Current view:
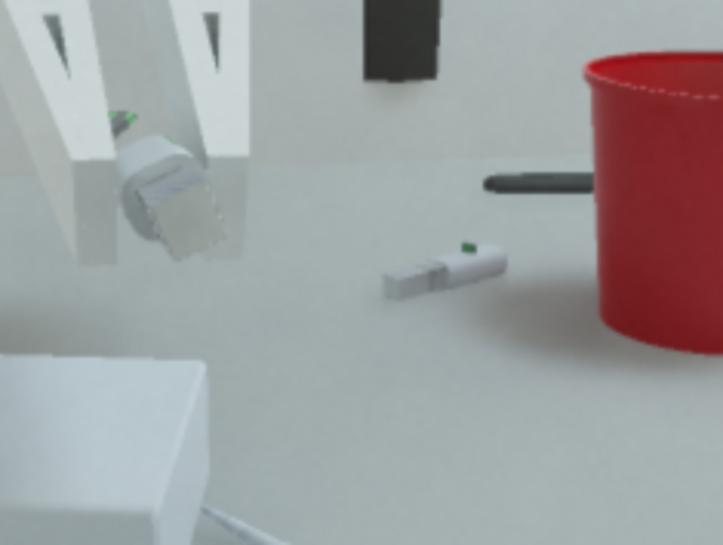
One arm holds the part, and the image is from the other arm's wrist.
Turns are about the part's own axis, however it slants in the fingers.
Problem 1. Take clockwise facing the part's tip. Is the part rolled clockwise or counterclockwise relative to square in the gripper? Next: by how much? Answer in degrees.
23.1° counterclockwise

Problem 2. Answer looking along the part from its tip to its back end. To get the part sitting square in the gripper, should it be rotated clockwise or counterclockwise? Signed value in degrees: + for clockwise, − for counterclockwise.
+23.1

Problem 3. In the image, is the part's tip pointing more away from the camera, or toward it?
toward

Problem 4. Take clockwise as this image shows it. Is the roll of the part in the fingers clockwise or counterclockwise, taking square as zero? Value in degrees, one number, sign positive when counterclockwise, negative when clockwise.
+23.1

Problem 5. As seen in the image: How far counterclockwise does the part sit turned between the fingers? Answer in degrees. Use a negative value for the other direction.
+23.1
